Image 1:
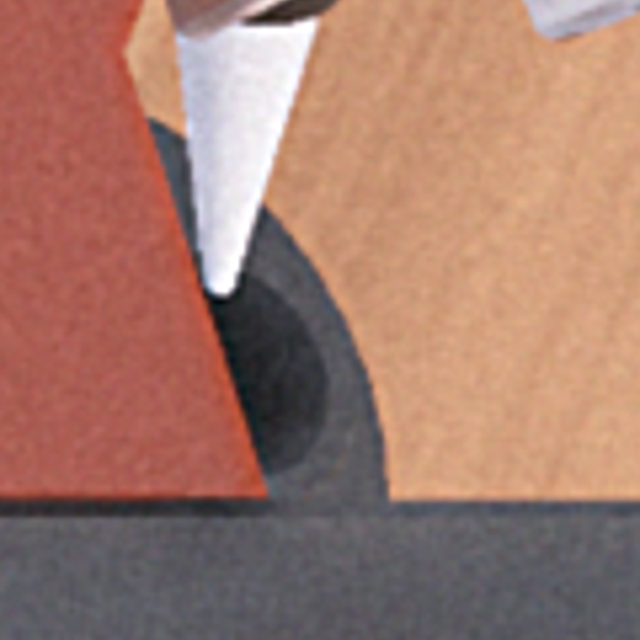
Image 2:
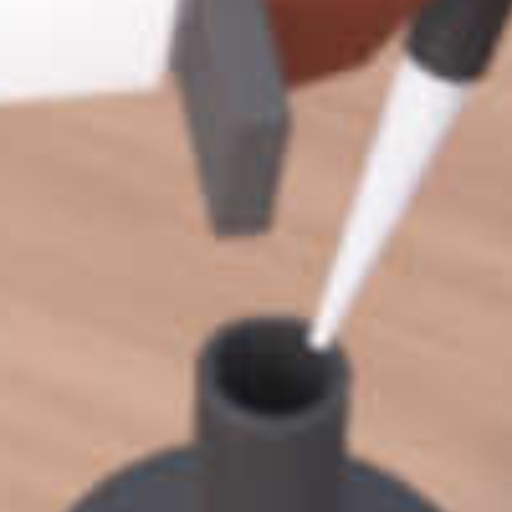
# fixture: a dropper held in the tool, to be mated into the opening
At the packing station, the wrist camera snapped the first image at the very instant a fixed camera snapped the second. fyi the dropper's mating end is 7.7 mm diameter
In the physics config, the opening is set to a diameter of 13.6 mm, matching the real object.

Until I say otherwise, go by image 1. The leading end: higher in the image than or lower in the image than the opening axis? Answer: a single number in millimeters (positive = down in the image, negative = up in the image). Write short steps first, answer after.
Leading end at (218, 281), opening at (216, 366)
Gap along the axis ≈ 3.8 mm
Pushed straight in, it lands at (198, 286)
Its miss has a component of 83.4 px up in the image
Scale that way ≈ 17.3 px/mm
Offset = 83.4 / 17.3 = 4.8 mm
Final answer: -4.8
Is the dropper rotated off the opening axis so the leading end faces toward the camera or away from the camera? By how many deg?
away, 7°
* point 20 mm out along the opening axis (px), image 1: (339, 346)
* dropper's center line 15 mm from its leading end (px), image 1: (228, 168)
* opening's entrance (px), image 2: (273, 369)
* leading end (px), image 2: (318, 342)
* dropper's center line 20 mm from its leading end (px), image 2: (382, 197)
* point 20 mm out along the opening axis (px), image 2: (279, 247)
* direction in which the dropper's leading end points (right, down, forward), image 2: [-0.28, 0.85, 0.45]
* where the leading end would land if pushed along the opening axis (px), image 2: (317, 365)
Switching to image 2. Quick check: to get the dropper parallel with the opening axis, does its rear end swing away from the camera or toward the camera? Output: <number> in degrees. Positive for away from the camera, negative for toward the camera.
-16
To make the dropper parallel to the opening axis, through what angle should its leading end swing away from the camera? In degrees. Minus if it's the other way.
16
